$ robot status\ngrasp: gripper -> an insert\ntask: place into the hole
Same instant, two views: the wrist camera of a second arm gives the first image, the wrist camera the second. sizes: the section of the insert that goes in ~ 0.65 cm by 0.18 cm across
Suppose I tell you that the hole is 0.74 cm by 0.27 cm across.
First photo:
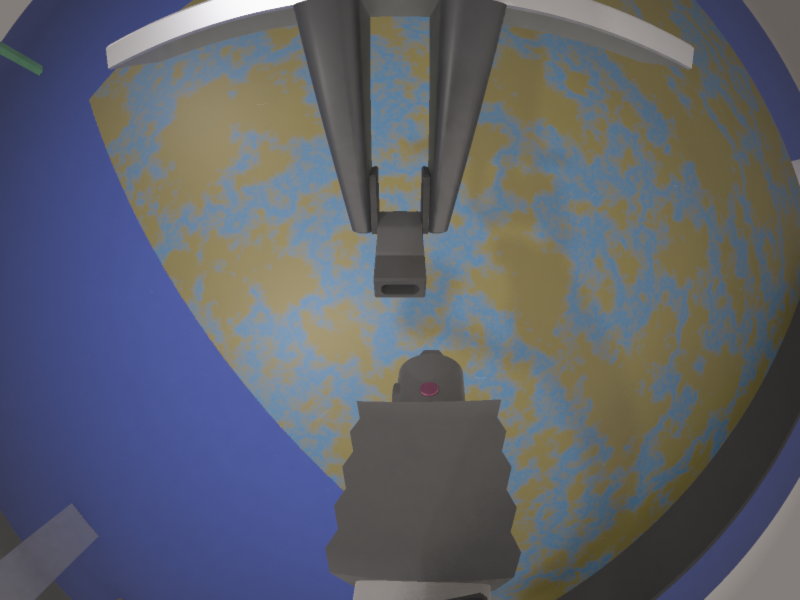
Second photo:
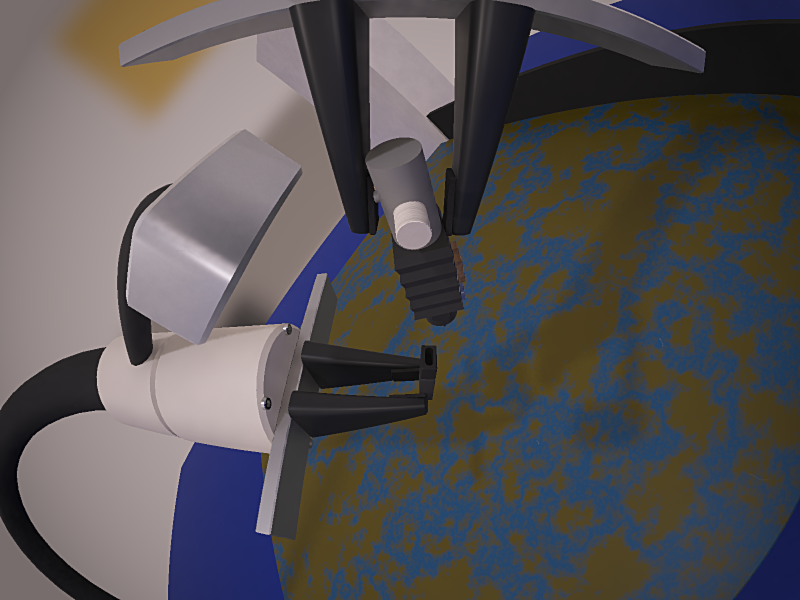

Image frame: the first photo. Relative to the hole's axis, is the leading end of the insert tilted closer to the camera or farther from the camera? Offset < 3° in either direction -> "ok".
farther

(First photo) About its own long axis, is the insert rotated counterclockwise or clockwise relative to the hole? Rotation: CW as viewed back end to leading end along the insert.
counterclockwise

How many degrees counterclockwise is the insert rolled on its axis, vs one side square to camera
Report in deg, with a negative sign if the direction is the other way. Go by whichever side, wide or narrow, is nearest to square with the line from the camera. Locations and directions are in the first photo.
2

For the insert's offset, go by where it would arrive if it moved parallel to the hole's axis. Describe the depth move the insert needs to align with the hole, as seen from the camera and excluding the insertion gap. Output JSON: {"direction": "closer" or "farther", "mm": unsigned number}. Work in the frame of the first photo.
{"direction": "closer", "mm": 4.5}

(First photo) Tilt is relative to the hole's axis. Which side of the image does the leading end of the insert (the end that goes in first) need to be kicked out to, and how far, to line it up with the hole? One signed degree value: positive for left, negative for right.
4°

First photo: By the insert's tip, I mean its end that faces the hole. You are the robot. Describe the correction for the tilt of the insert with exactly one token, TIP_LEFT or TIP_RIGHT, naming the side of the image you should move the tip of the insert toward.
TIP_LEFT

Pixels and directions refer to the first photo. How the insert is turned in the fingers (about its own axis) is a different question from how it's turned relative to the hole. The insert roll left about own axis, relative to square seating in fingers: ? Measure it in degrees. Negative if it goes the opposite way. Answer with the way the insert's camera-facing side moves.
6

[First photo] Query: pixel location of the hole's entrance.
(399, 289)

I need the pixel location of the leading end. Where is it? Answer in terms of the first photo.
(431, 351)

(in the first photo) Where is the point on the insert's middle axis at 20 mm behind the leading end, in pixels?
(429, 450)

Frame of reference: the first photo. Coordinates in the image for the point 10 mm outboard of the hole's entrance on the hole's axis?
(399, 332)

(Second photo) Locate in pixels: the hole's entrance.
(429, 356)

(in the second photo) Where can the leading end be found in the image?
(443, 322)

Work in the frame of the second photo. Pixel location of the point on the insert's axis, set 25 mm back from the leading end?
(428, 268)

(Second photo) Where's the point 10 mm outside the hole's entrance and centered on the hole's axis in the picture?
(431, 338)

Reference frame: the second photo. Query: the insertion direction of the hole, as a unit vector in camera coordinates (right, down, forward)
[0.01, 0.69, 0.72]

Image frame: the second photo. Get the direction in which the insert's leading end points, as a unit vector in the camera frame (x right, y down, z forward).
[0.26, 0.61, 0.74]

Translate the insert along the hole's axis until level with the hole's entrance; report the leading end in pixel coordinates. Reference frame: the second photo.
(440, 343)

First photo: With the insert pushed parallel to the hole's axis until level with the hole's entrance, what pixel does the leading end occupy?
(427, 304)

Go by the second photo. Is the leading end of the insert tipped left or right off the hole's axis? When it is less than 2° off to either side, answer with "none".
right

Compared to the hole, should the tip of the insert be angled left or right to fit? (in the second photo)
Left.

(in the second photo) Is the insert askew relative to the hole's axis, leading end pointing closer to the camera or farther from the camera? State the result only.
farther

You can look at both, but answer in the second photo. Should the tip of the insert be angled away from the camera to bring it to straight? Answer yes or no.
no
